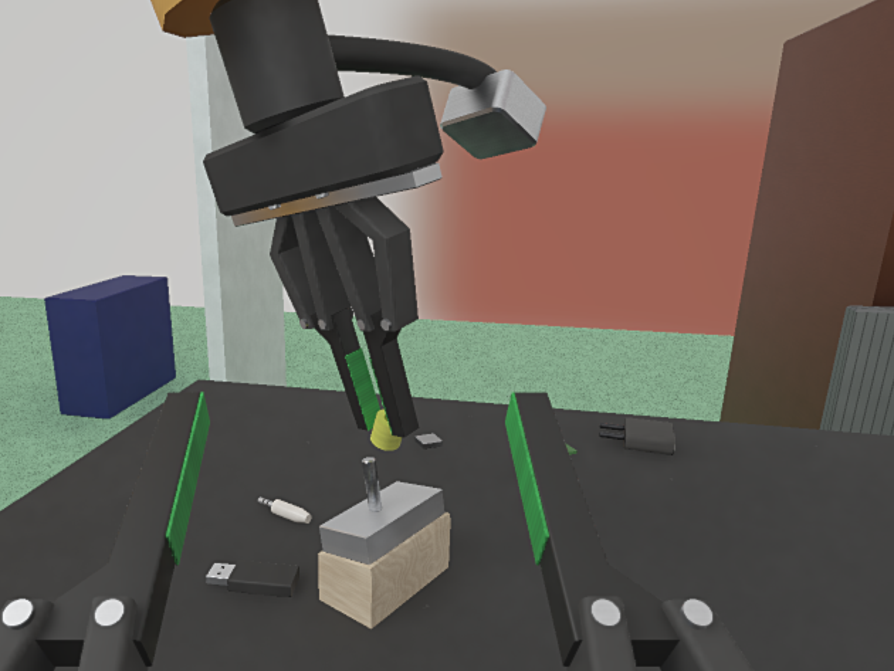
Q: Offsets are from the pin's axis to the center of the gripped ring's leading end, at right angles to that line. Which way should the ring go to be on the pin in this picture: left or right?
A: left
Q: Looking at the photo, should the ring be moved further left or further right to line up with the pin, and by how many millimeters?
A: Further left, 9 mm
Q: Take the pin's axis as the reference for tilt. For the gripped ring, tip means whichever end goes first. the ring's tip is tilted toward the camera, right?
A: no
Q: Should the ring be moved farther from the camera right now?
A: Yes
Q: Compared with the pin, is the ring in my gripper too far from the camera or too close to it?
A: It's too close to the camera.
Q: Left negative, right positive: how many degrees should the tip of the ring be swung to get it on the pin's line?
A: 18°
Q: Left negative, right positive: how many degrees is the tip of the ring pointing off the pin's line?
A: -18°
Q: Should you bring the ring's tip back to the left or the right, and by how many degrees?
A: The right, 18°
